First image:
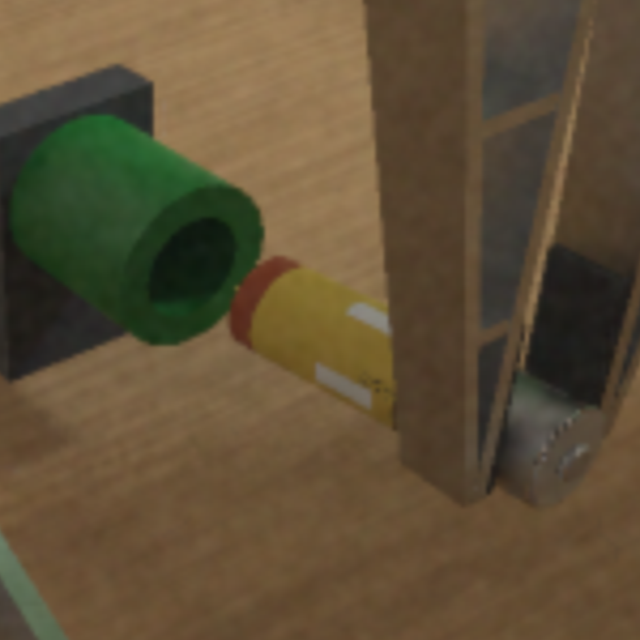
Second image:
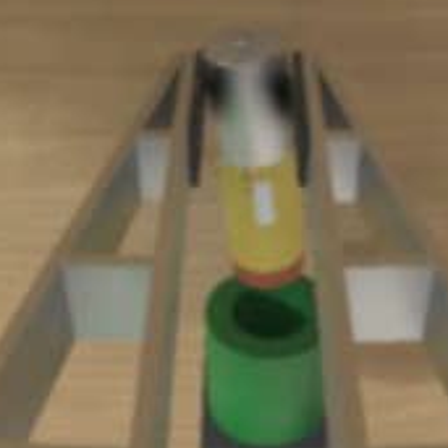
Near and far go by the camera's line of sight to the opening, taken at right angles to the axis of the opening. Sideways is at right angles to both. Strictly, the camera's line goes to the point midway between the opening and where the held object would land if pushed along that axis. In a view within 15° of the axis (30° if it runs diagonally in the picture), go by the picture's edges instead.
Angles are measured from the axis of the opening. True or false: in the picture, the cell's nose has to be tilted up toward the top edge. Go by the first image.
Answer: True
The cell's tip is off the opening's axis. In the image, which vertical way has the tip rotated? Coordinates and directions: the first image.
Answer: Down
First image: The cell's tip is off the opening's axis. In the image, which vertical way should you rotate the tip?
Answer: Up
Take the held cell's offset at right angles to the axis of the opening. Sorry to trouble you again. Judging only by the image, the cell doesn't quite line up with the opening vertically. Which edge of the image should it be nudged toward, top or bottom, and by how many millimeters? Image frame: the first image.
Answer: Bottom, 1.6 mm
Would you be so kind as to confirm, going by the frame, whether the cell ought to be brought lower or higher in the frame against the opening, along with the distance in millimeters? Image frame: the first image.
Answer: Lower, 1.6 mm
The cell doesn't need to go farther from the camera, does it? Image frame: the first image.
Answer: Yes, it does.
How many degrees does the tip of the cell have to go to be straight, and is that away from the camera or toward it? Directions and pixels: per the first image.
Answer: 3°, away from the camera
